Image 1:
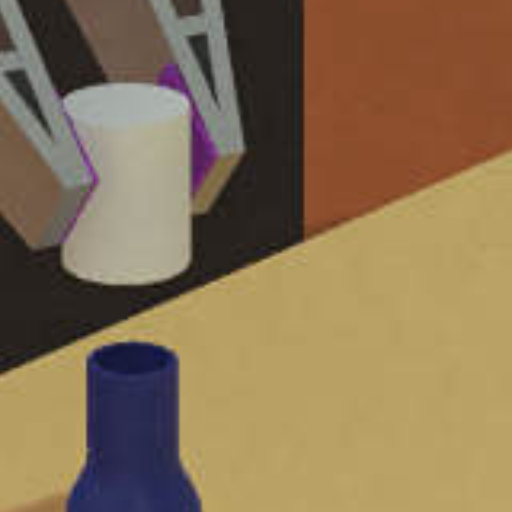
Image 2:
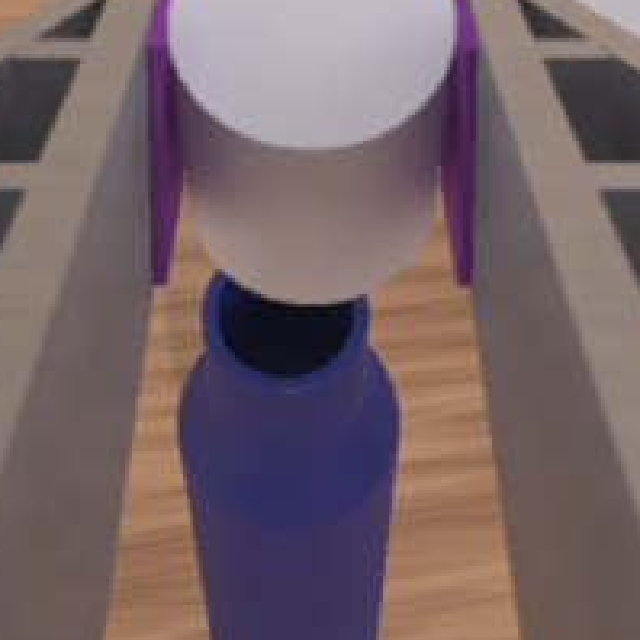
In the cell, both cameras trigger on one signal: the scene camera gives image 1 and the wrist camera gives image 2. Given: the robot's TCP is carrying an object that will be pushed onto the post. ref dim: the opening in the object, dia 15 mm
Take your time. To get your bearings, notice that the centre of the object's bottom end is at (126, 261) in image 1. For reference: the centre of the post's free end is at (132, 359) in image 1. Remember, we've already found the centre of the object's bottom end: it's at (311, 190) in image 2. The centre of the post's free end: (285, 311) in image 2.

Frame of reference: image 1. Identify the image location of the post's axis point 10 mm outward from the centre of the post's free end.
(131, 293)

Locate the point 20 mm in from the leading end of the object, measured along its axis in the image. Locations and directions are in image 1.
(124, 126)

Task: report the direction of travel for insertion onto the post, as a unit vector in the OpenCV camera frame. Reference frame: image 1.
[0.02, 0.93, 0.36]

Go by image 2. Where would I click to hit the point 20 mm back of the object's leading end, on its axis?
(311, 47)

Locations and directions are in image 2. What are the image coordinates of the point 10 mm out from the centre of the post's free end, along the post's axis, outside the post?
(283, 257)

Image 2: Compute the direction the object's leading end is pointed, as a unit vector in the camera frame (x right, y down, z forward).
[0.00, 0.58, 0.82]

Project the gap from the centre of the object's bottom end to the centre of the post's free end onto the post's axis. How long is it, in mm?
16.1 mm

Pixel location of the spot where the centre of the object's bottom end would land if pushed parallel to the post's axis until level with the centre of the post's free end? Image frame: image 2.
(311, 282)

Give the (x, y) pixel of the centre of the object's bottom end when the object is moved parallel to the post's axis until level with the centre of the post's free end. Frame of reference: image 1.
(127, 368)

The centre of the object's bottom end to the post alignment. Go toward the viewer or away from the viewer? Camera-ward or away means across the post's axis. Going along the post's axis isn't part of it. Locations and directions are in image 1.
Away

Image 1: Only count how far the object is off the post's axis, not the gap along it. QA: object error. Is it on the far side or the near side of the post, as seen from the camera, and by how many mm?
Near side, 3.1 mm

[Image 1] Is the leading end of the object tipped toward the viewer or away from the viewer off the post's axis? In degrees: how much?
0°

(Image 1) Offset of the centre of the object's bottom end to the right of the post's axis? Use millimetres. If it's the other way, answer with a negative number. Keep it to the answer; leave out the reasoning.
-0.6
